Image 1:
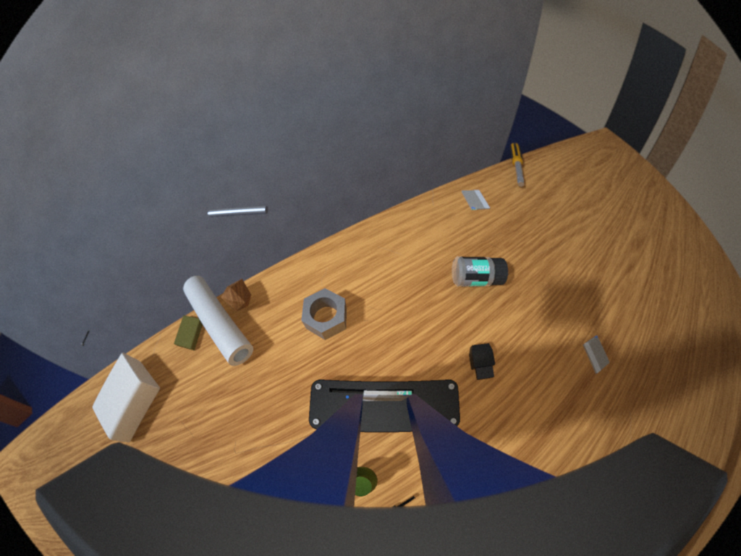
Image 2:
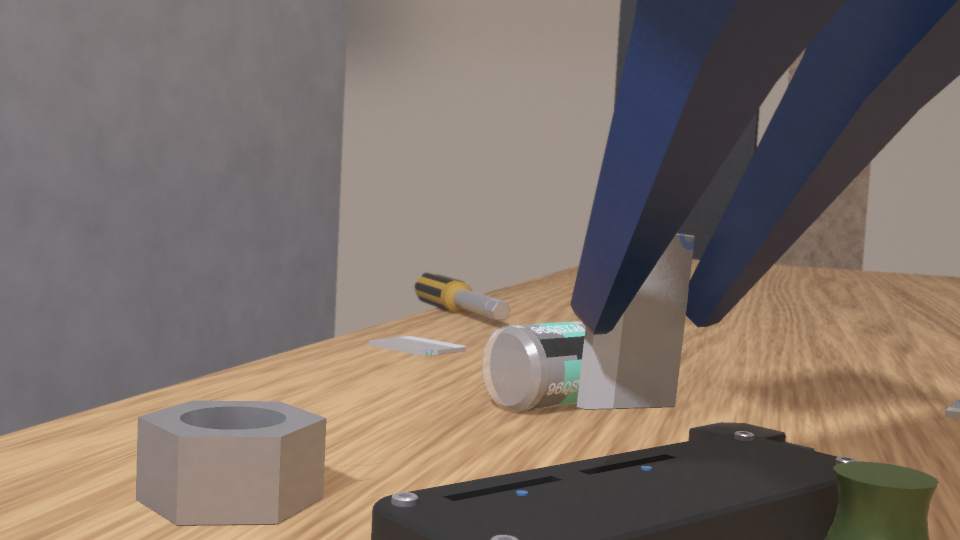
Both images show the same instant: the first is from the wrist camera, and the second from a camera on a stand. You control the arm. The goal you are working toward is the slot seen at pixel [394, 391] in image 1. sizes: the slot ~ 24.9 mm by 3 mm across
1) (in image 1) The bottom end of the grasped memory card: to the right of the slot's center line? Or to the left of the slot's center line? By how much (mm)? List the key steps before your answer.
Bottom at (381, 399), slot at (394, 391)
Gap along the axis ≈ 13.1 mm
Pushed straight in, it lands at (380, 401)
Its miss has a component of 14.2 px to the left
Scale that way ≈ 1.51 px/mm
Offset = 14.2 / 1.51 = 9.4 mm
So: 9.4 mm left

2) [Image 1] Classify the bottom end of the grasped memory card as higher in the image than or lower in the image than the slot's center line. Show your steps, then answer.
Bottom at (381, 399), slot at (394, 391)
Gap along the axis ≈ 13.1 mm
Pushed straight in, it lands at (380, 401)
Its miss has a component of 9.8 px toward the bottom of the picture
Scale that way ≈ 1.45 px/mm
Offset = 9.8 / 1.45 = 6.8 mm
So: Lower

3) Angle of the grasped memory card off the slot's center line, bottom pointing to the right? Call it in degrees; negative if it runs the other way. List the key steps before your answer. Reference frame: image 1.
Bottom at (381, 399)
30 mm back along its center line: (387, 393)
If it were straight, that would be at (383, 393)
The difference has a component of 4.5 px to the right
At about 1.98 px/mm, that's 4.5 / 1.98 = 2.3 mm
Its tail end leans asin(2.3 / 30) = 4° that way, so its bottom points to the left
So: -4
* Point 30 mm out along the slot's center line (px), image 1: (399, 384)
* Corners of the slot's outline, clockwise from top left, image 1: (376, 389), (413, 388), (413, 393), (376, 393)
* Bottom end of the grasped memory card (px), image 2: (627, 407)
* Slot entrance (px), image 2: (629, 464)
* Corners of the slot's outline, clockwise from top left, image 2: (577, 470), (665, 454), (677, 457), (589, 474)
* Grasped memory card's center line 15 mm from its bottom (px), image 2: (637, 324)
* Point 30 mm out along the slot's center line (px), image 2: (639, 307)
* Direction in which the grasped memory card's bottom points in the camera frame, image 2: [-0.11, 0.99, 0.03]
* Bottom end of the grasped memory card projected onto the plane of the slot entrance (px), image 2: (623, 479)
